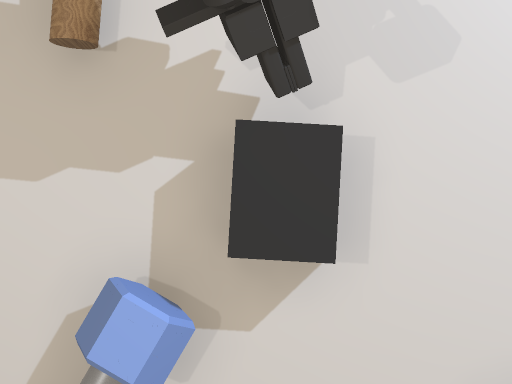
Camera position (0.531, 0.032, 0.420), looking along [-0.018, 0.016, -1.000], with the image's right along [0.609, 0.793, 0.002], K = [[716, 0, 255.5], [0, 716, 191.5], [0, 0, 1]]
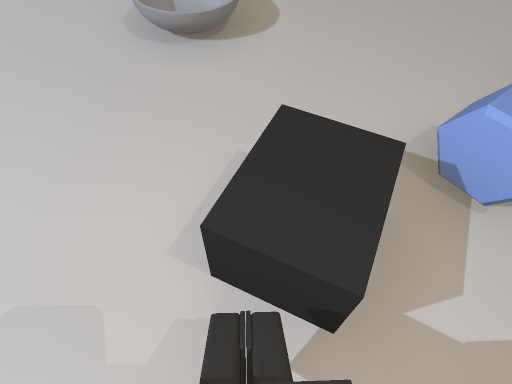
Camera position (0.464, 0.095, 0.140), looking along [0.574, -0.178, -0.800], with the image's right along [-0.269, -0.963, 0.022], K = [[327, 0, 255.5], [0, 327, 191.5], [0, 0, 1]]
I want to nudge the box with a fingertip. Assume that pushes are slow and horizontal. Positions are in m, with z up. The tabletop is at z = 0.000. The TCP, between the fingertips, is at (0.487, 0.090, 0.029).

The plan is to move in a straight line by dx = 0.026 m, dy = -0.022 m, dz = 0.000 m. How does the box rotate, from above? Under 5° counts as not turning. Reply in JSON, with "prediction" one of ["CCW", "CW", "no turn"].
{"prediction": "no turn"}
